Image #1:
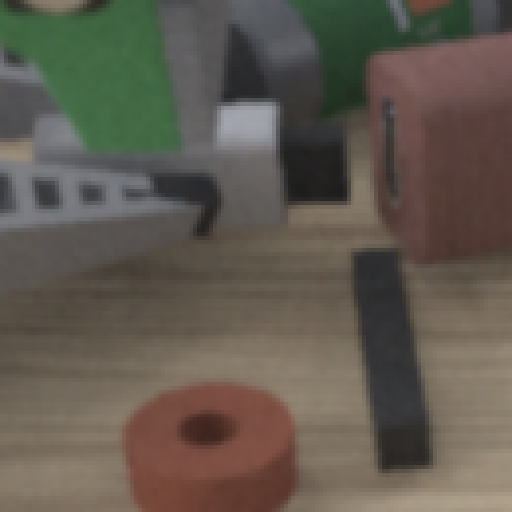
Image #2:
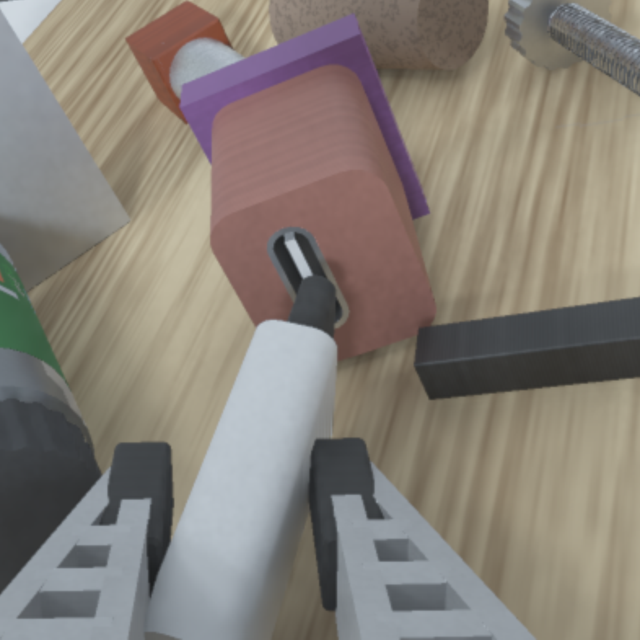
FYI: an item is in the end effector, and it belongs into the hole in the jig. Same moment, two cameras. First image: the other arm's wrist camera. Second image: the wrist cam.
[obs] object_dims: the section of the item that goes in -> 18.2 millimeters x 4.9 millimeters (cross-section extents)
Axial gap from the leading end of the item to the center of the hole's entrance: 8 mm
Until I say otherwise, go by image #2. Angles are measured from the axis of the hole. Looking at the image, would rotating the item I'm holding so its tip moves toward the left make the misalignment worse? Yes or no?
No
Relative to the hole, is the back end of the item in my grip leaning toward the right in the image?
No
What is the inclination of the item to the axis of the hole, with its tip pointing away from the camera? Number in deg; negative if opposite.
-7
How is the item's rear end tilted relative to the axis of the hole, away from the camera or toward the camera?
Away
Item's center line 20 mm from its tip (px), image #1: [230, 168]
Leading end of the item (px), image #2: [318, 319]
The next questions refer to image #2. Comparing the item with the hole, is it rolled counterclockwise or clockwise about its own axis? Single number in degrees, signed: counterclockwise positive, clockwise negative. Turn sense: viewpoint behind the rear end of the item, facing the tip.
-23
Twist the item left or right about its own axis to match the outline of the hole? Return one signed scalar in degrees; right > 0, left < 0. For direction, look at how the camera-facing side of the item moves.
-23
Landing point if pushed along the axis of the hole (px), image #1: [392, 156]
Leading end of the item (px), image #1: [347, 164]
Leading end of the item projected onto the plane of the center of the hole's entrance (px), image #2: [313, 283]
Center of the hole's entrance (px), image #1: [391, 151]
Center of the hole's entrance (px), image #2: [308, 280]
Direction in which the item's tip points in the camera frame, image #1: [1.00, -0.03, 0.00]
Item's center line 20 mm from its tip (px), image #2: [278, 434]
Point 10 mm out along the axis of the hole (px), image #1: [336, 161]
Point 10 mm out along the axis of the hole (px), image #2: [314, 325]
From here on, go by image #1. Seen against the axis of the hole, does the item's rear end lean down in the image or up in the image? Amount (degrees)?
8° up
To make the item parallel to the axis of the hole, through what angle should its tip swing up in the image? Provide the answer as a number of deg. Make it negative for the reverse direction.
+8
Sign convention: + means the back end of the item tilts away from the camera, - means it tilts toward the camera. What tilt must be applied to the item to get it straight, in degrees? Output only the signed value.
-19
